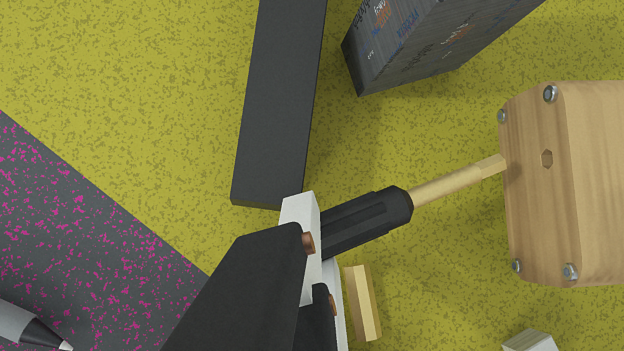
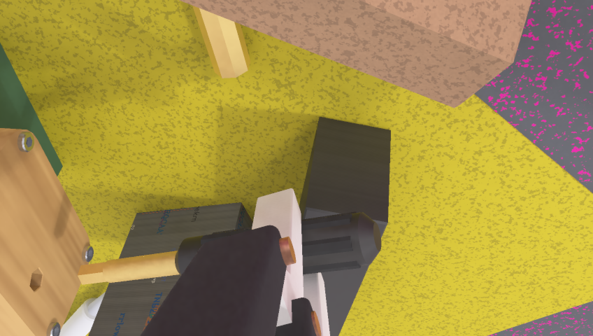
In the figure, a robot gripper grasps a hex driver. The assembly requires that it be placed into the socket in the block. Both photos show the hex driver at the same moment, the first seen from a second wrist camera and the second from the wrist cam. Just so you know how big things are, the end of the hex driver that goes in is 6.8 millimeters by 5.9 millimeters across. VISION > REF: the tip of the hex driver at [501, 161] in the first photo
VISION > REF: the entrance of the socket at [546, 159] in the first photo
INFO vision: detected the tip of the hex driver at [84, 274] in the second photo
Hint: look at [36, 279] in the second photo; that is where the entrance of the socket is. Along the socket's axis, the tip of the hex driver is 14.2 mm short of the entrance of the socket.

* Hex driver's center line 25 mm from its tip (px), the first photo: [436, 188]
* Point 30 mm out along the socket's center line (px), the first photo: [461, 161]
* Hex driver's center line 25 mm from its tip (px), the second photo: [151, 266]
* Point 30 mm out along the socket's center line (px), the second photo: [129, 289]
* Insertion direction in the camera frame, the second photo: [-0.99, -0.07, 0.13]
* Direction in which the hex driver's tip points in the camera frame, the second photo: [-0.92, 0.17, 0.36]
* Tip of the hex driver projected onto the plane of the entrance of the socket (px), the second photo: [41, 270]
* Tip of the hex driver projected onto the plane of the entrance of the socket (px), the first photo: [540, 160]
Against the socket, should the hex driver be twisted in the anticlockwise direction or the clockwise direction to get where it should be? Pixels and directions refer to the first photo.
anticlockwise
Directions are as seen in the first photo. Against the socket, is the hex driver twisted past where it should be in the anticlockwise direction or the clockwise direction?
clockwise
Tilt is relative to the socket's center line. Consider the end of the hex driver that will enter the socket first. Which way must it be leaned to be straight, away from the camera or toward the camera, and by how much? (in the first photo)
Toward the camera, 2°
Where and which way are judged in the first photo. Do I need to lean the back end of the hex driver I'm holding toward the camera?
No.
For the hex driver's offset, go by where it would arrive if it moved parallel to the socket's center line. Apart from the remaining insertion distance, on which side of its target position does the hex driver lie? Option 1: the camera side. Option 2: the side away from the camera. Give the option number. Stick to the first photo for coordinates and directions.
2
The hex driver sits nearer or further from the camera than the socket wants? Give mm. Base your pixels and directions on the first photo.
Further, 3 mm.
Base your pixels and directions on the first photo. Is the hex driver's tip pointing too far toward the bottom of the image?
No
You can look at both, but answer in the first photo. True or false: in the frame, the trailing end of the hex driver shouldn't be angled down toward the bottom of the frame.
True
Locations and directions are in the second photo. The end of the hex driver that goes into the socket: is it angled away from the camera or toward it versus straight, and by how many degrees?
Away from the camera, 17°
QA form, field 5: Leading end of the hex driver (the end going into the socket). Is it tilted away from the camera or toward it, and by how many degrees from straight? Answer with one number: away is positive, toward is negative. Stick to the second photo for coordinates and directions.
17°
